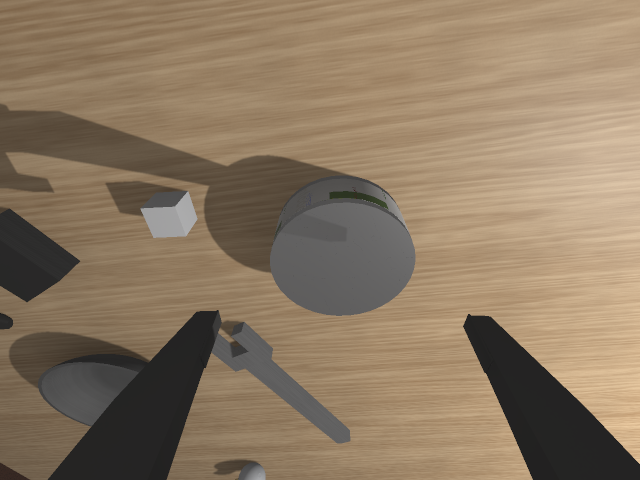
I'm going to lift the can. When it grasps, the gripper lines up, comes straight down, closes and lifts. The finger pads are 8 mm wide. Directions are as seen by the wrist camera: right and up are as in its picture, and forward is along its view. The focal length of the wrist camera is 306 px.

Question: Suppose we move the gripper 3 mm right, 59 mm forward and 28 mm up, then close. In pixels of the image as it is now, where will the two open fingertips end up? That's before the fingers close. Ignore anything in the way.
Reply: [254, 249] and [425, 252]

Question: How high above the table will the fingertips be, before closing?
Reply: 17 mm

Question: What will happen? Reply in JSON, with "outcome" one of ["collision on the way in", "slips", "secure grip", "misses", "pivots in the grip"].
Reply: {"outcome": "secure grip"}

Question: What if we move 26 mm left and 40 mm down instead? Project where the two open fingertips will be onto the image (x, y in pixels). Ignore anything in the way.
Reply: [162, 404] and [406, 408]

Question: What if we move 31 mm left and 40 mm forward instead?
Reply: [190, 298] and [379, 301]

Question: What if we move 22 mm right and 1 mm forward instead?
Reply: [269, 315] and [512, 319]

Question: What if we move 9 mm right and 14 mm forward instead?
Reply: [247, 309] and [470, 313]

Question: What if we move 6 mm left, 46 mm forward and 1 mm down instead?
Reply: [235, 299] and [419, 302]

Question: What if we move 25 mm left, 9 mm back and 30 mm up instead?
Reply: [153, 249] and [415, 253]

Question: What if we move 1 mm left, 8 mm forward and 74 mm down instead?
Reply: [223, 467] and [455, 472]
